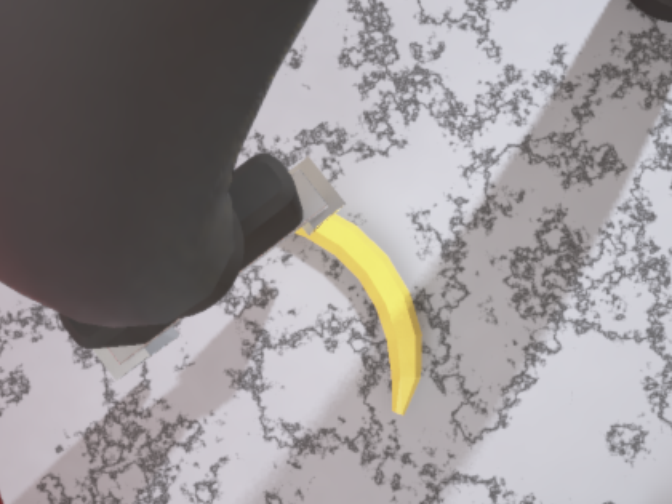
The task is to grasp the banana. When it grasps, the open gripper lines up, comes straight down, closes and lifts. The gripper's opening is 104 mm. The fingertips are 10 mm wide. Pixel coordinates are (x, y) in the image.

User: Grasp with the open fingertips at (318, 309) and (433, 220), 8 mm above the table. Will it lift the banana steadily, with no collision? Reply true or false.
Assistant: true
